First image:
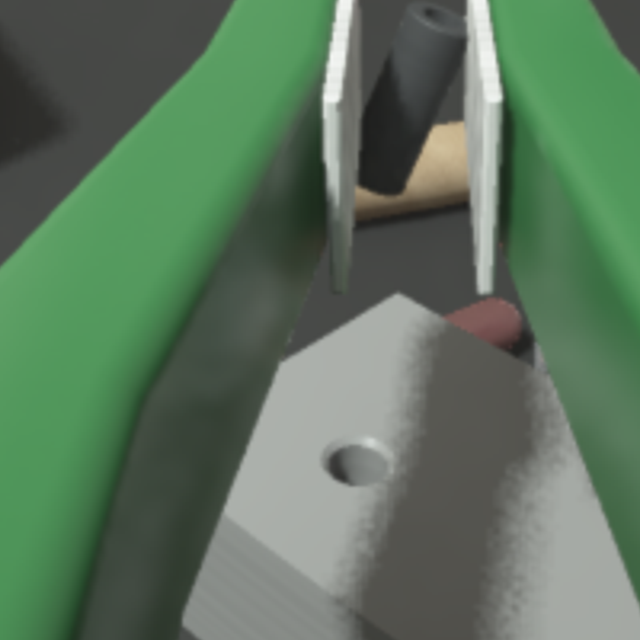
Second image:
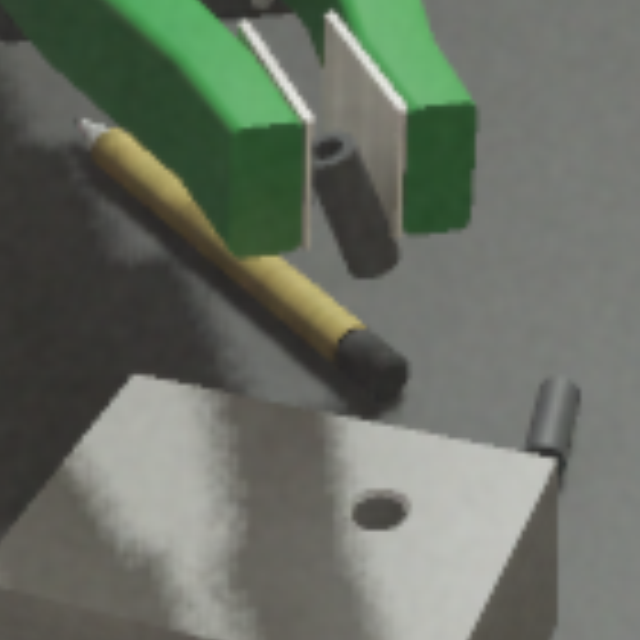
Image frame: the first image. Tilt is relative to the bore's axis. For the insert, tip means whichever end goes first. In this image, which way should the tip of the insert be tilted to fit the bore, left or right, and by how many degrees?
Right, 17 degrees
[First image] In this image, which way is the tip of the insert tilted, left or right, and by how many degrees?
Left, 17 degrees
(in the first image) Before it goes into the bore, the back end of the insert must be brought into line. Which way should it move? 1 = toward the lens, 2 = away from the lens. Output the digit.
1
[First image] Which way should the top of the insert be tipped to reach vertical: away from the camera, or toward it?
toward
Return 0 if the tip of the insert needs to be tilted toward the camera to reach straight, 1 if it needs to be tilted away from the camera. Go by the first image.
1
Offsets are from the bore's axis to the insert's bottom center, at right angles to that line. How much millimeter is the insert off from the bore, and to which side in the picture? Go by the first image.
1.2 mm to the left
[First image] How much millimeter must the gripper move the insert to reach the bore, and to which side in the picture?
1.2 mm to the right
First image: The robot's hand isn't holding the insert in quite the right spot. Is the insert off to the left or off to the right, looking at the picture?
It's off to the left.
